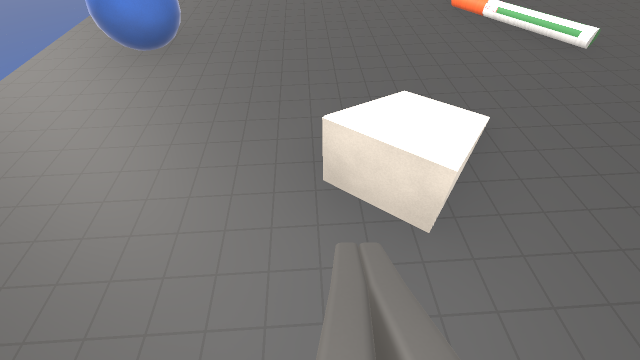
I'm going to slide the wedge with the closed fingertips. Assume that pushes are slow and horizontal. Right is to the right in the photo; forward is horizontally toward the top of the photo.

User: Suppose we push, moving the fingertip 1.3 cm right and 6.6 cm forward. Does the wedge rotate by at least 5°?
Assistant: Yes.

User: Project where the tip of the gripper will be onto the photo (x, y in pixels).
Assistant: [373, 142]

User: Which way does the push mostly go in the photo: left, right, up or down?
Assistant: up

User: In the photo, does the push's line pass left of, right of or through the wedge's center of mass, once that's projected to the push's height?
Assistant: Left of it
